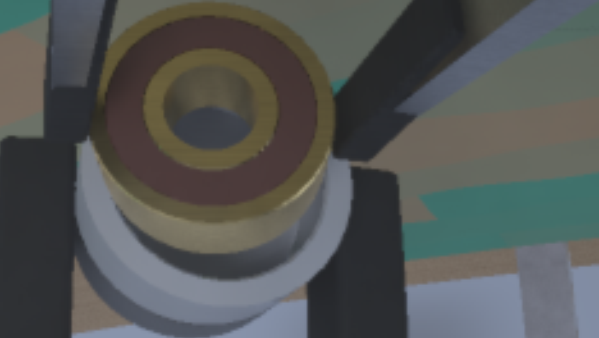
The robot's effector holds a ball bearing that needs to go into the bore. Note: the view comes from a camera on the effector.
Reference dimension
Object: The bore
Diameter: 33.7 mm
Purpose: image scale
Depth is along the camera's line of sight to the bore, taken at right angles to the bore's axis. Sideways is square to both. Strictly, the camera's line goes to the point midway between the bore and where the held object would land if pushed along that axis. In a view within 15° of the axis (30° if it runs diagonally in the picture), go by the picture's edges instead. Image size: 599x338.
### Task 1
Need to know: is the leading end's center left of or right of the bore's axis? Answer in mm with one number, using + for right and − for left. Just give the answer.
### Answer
-3.0
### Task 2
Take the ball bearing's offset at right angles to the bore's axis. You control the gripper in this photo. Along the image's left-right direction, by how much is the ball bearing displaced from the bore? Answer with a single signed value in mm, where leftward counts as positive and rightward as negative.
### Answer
+3.0 mm
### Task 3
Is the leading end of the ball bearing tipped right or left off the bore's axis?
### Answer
right
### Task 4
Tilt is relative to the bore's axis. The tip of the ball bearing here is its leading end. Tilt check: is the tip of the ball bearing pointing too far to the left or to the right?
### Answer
right
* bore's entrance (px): x=220, y=171
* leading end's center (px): x=212, y=145
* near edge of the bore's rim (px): x=166, y=260
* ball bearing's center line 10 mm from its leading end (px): x=211, y=118
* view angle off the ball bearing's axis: 22°
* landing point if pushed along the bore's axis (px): x=203, y=160
